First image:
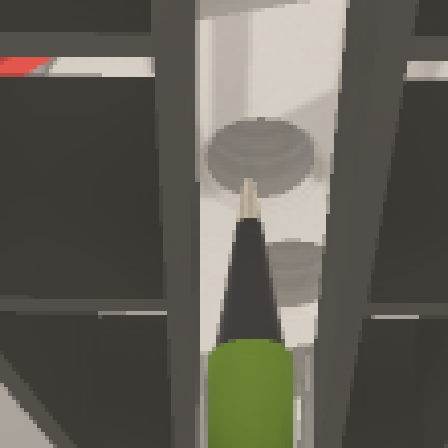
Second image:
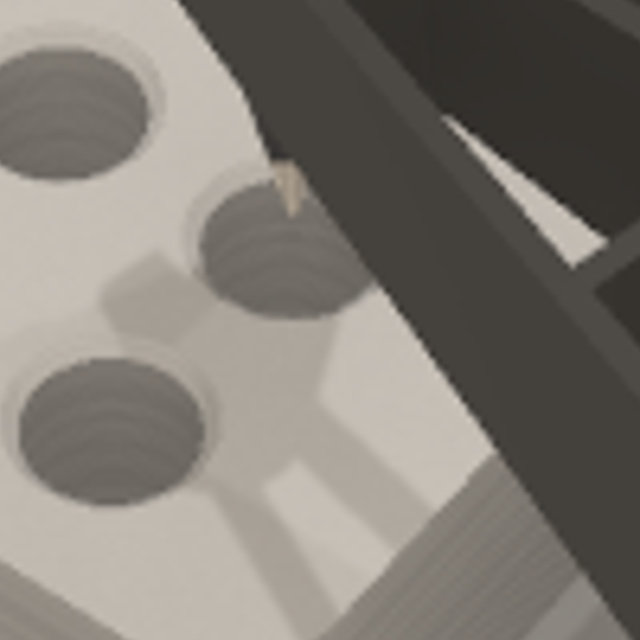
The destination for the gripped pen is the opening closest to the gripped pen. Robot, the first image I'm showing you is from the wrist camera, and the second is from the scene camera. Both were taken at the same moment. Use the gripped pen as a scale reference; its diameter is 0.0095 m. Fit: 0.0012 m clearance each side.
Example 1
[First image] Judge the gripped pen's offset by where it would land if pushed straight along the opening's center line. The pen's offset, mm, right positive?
-1.3 mm

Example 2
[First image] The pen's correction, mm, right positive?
1.3 mm

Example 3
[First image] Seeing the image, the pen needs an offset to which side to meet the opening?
The right

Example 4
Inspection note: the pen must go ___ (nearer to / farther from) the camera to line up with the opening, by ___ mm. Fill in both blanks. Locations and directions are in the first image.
Nearer to, 1.1 mm

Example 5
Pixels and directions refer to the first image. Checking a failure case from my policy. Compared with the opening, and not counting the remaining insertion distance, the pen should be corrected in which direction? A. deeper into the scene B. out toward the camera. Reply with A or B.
B

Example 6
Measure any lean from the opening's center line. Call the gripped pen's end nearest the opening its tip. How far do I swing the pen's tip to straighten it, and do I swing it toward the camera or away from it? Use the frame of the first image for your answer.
9°, away from the camera

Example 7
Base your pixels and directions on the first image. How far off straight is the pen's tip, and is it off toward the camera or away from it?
9°, toward the camera

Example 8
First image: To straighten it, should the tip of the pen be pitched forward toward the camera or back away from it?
The tip should be pitched back away from the camera.
